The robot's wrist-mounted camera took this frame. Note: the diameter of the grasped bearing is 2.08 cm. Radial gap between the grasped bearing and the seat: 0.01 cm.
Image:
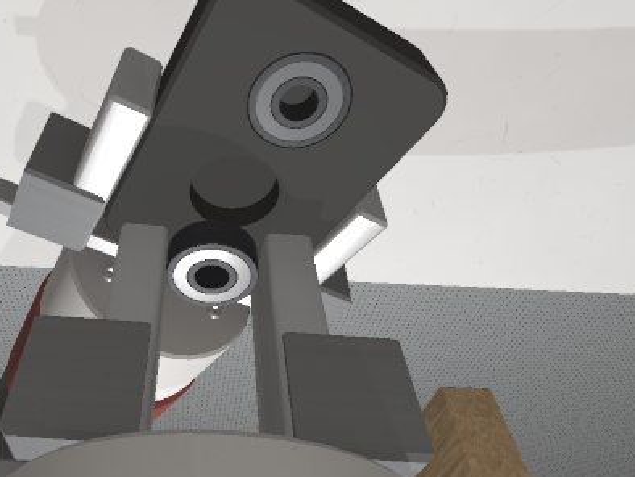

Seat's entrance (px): (234, 193)
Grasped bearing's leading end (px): (212, 254)
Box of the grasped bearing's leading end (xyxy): [167, 220, 256, 284]
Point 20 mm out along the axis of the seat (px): (236, 252)
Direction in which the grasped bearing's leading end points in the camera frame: [0.04, -0.70, 0.71]
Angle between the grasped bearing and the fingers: 0°
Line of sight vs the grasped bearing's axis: 44°
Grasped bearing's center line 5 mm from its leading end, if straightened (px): (211, 269)
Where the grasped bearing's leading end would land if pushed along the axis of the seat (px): (212, 222)
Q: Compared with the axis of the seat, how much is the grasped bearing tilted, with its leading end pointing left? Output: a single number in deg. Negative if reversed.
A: 0
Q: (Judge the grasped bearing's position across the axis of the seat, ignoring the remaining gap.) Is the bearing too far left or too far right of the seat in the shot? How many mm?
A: Left, 5.3 mm
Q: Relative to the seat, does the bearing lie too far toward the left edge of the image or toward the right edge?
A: It lies too far toward the left edge.
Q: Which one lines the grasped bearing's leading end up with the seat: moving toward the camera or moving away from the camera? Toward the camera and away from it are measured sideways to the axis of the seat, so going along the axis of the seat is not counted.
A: Toward
